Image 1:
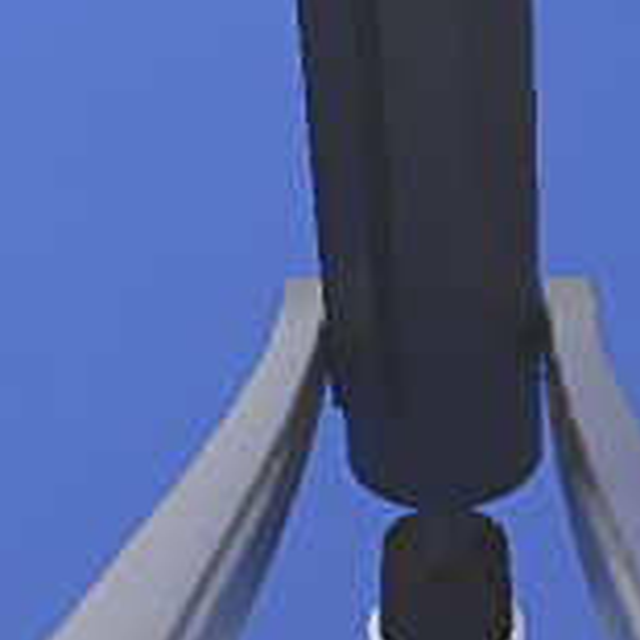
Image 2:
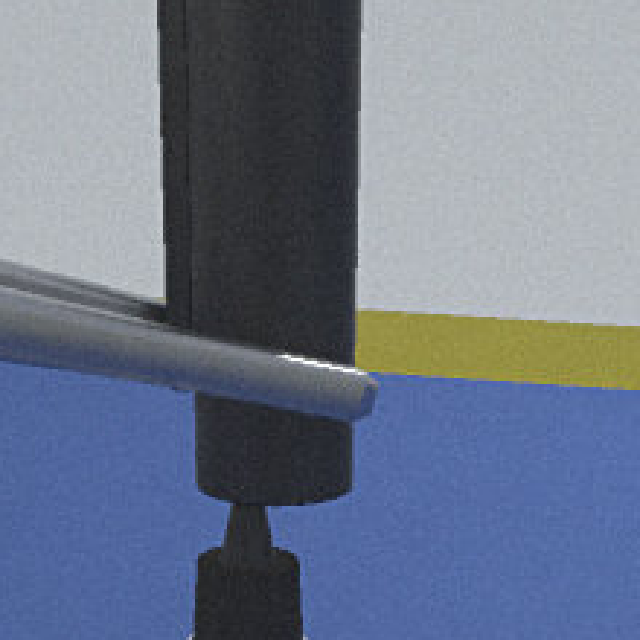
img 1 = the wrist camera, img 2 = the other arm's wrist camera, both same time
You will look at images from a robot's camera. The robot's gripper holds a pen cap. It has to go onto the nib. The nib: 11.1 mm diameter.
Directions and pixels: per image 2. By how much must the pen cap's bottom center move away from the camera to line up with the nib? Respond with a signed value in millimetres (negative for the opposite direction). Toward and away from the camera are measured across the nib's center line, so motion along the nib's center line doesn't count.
-0.8
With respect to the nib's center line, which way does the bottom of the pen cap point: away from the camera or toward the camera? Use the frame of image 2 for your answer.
Toward
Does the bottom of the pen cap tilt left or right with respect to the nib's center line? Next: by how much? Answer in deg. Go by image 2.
0 degrees
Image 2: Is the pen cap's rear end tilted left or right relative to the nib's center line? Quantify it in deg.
0 degrees
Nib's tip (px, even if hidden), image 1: (444, 489)
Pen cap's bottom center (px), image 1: (445, 452)
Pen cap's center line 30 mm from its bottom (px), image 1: (426, 110)
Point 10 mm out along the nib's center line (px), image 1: (442, 385)
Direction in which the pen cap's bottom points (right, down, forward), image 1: [0.04, 0.89, 0.46]
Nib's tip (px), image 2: (248, 504)
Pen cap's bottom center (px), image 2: (274, 487)
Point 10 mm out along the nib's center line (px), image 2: (248, 402)
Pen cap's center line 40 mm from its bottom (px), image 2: (274, 43)
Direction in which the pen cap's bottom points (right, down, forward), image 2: [-0.03, 0.93, 0.36]
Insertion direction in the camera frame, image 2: [-0.04, 0.92, 0.40]
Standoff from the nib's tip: 1.6 mm
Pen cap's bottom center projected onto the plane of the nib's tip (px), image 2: (274, 502)
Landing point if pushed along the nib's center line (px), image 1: (445, 467)
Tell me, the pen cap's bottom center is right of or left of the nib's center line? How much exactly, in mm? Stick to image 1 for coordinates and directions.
Right, 0.1 mm
